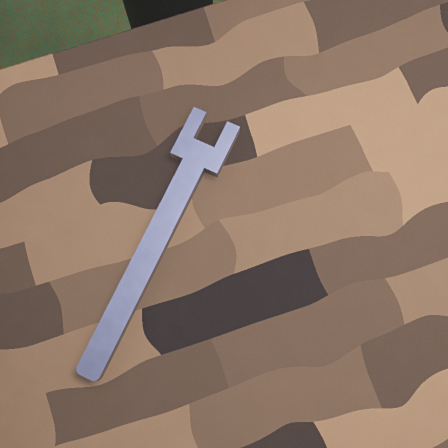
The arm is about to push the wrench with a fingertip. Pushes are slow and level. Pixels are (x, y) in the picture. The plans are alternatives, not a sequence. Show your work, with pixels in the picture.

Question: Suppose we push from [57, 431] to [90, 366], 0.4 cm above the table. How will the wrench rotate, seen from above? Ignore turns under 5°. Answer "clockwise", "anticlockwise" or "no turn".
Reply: Center of mass: [161, 230]
The line of the push goes through the center of mass.
That leaves almost no lever to turn it.
Answer: no turn

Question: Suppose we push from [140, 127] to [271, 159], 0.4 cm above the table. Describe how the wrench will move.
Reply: Center of mass: [161, 230]
Looking along the push, its line passes 6.7 cm left of the center of mass.
Pushing on the left turns it clockwise.
Answer: It slides, and turns clockwise by about 30° (seen from above).

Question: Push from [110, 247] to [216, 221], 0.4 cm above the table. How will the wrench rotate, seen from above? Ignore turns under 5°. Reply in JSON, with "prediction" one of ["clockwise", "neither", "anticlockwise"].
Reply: Center of mass: [161, 230]
Looking along the push, its line passes 0.3 cm right of the center of mass.
The fingertip meets that side 40° from head-on, so it slides along it, and the force ends up right of the center of mass.
That turns it counterclockwise.
Answer: {"prediction": "anticlockwise"}

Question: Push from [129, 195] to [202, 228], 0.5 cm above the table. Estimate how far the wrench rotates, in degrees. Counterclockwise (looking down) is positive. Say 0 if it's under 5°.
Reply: Center of mass: [161, 230]
Looking along the push, its line passes 1.3 cm left of the center of mass.
Pushing on the left turns it clockwise.
Answer: -21

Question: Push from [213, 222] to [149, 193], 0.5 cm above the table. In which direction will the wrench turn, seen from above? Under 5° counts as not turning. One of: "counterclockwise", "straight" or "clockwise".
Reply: Center of mass: [161, 230]
Looking along the push, its line passes 1.9 cm right of the center of mass.
Pushing on the right turns it counterclockwise.
Answer: counterclockwise

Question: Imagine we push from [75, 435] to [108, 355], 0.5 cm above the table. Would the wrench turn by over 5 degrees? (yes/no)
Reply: Center of mass: [161, 230]
Looking along the push, its line passes 0.1 cm left of the center of mass.
That leaves almost no lever to turn it.
Answer: no
